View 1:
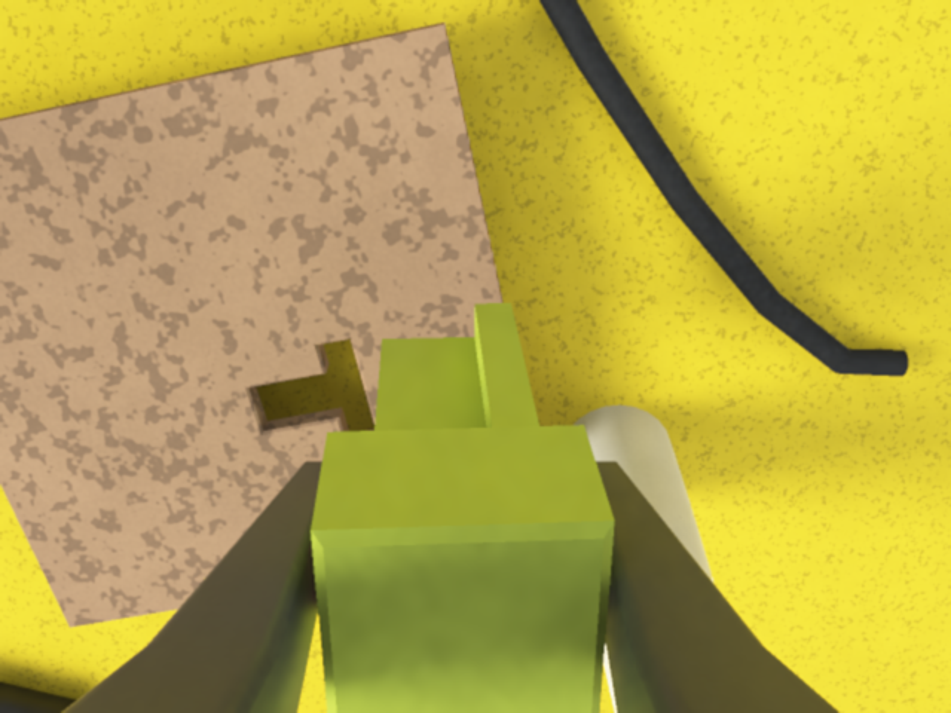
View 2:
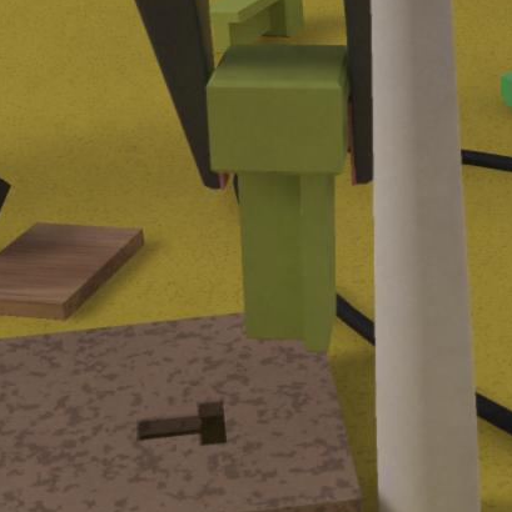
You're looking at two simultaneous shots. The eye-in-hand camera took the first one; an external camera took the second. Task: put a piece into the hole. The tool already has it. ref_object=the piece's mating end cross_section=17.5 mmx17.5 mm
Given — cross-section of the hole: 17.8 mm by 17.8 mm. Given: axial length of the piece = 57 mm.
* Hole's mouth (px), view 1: (309,400)
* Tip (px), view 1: (446,361)
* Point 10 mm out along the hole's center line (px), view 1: (299,431)
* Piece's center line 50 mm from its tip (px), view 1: (461,600)
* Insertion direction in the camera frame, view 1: [0.00, -0.42, 0.91]
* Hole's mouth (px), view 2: (181,424)
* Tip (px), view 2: (290,332)
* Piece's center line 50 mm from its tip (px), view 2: (283,96)
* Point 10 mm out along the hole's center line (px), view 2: (175,382)
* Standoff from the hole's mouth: 14.2 mm
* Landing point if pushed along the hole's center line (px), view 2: (295,391)
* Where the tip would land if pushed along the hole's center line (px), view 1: (449,322)
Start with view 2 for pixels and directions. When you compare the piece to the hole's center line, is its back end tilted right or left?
Right
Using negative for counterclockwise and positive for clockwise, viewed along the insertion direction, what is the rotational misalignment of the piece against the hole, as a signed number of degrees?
+12°
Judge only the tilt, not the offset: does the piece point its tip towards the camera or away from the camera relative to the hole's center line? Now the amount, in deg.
Away, 1°
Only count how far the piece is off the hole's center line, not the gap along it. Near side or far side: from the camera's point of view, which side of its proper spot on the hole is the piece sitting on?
Far side
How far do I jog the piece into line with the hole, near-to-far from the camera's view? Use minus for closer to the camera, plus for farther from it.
-8.7 mm
